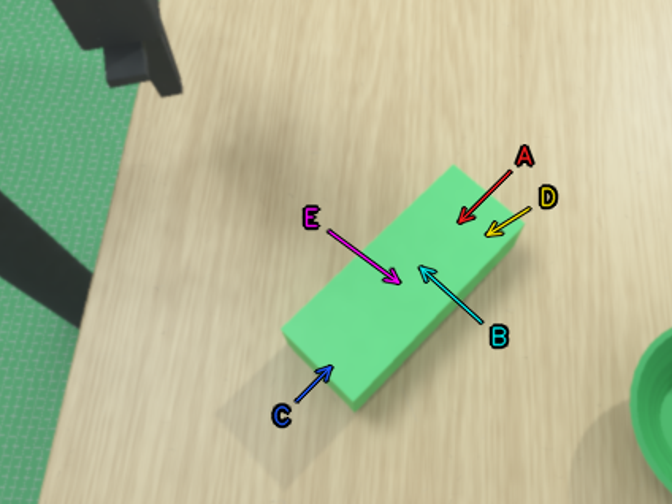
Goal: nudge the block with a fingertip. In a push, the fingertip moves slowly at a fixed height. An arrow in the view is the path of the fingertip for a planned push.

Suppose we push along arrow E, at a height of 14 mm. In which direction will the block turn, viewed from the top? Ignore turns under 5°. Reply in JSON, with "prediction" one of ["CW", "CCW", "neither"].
{"prediction": "neither"}
